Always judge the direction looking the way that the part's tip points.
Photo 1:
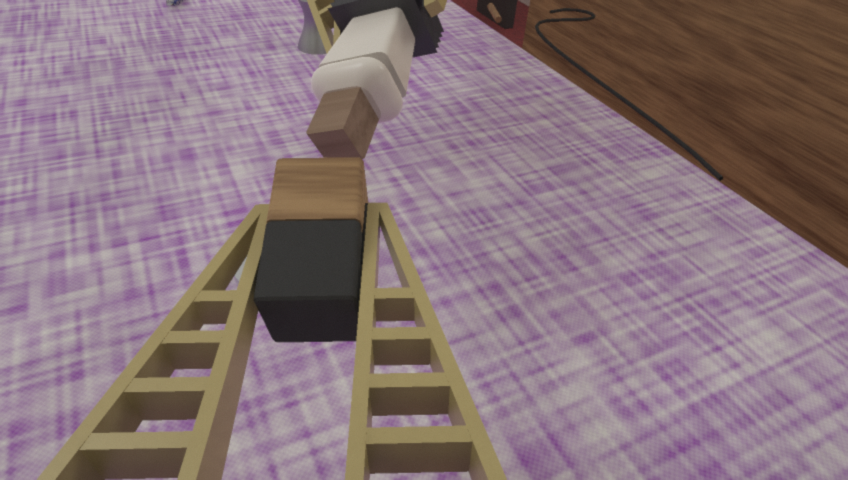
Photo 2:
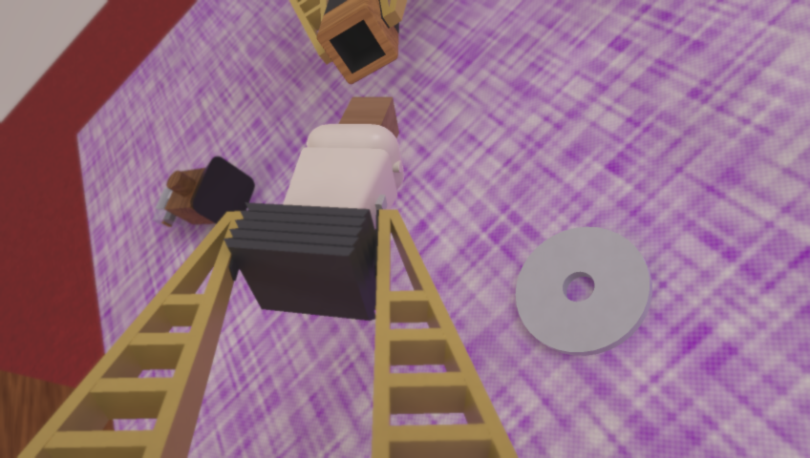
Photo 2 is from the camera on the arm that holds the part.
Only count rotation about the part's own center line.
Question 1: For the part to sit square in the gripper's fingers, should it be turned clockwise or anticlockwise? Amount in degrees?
8.4° clockwise
